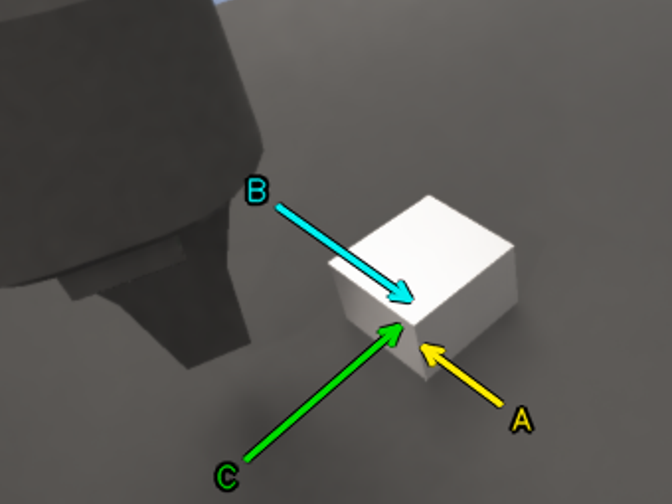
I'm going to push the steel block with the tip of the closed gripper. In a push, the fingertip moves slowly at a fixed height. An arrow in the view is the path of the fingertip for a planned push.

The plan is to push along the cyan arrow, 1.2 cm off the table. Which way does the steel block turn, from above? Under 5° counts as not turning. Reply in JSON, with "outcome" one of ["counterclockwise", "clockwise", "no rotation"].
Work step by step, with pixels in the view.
The push goes from (278, 207) to (408, 299).
In the view, it goes mostly right.
The center of mass is at (427, 283).
The push's line passes below the center of mass.
Pushing right, below the center of mass, turns it counterclockwise.
Answer: {"outcome": "counterclockwise"}
